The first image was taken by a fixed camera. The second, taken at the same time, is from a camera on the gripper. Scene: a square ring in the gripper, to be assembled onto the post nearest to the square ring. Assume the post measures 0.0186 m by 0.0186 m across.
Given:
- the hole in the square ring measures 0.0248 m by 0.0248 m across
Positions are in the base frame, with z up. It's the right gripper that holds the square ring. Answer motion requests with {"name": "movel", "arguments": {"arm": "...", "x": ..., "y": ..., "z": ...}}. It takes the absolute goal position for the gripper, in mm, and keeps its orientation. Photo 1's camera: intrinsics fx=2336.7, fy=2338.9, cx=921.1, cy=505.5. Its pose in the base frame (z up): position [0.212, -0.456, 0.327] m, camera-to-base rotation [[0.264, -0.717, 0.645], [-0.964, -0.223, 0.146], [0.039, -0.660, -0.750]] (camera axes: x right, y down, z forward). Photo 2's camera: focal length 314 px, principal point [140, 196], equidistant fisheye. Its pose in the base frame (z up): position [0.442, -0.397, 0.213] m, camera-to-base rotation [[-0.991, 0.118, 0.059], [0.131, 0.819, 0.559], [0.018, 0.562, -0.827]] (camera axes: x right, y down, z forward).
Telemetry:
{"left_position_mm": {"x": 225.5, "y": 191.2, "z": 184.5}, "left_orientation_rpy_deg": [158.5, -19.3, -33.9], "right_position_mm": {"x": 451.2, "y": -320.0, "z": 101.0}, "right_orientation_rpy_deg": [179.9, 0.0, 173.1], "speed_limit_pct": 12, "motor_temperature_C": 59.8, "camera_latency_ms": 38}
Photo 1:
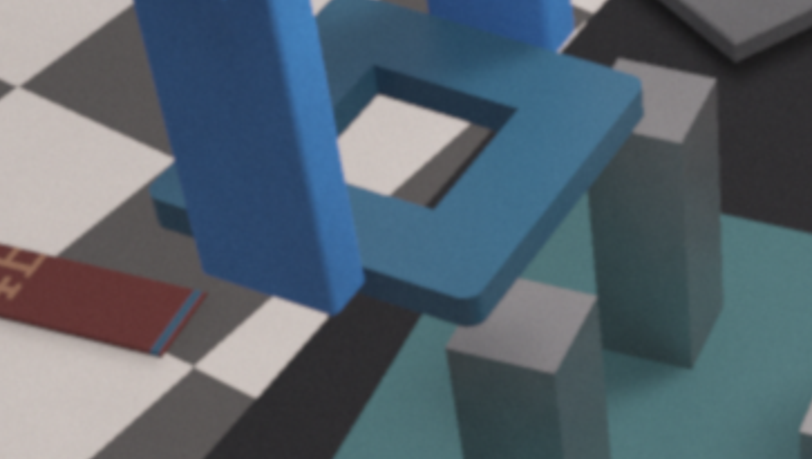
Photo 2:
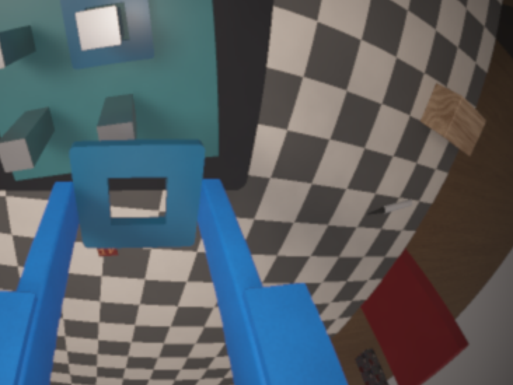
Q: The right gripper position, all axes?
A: {"x": 451.2, "y": -320.0, "z": 101.0}
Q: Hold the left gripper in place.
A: {"name": "movel", "arguments": {"arm": "left", "x": 225.5, "y": 191.2, "z": 184.5}}
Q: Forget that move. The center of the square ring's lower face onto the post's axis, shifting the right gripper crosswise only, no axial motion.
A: {"name": "movel", "arguments": {"arm": "right", "x": 460.4, "y": -330.8, "z": 101.0}}
